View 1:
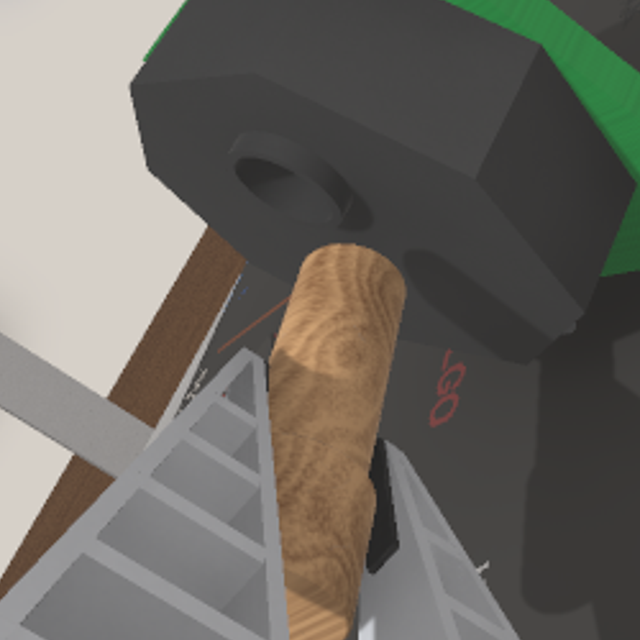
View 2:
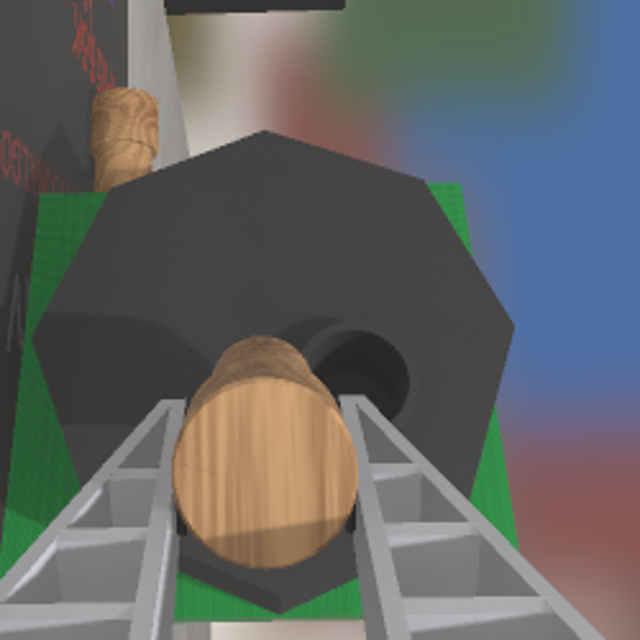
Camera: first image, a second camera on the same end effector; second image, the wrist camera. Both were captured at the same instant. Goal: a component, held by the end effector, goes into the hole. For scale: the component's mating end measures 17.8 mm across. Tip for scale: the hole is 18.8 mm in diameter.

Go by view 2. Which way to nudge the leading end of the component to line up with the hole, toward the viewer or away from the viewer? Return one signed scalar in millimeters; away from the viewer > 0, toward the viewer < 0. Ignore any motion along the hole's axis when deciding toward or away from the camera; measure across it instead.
6
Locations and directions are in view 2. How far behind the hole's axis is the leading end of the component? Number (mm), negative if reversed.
-6
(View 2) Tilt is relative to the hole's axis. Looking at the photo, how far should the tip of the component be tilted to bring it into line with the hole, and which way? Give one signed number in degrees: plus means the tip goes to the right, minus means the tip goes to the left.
4°
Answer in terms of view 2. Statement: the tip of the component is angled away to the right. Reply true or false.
false
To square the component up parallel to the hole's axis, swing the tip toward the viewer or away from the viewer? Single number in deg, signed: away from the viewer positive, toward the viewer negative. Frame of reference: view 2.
-28
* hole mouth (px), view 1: [282, 191]
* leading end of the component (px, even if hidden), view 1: [354, 276]
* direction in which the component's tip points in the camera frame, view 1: [0.25, -0.59, 0.77]
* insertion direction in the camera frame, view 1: [0.47, -0.79, 0.40]
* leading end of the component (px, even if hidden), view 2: [262, 386]
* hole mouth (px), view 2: [357, 379]
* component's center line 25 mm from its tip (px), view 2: [262, 415]
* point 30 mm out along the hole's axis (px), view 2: [371, 314]
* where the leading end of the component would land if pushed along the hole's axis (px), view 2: [262, 398]
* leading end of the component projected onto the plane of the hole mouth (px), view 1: [371, 244]
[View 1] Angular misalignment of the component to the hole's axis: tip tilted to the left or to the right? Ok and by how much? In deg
left, 7°
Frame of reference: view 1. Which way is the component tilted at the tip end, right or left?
Left
